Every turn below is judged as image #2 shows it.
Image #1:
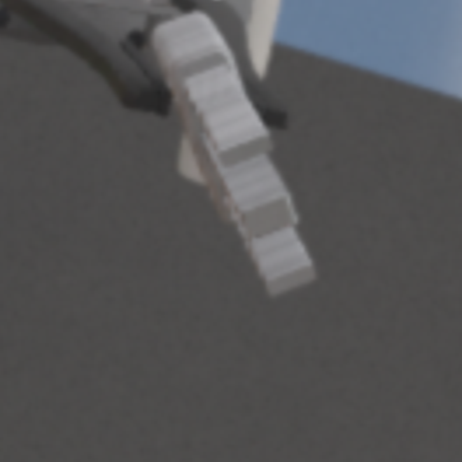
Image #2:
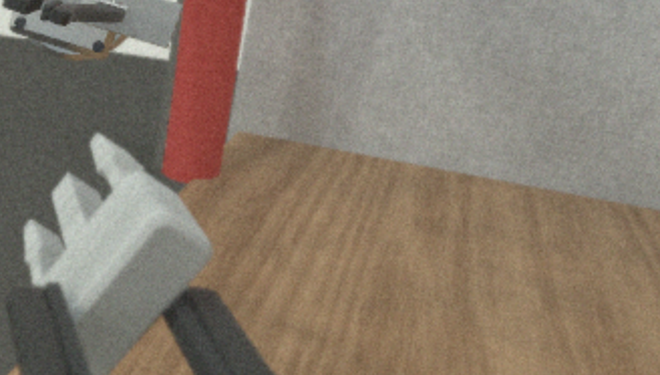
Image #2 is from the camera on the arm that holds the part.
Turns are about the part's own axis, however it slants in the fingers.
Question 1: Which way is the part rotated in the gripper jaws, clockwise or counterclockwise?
Clockwise
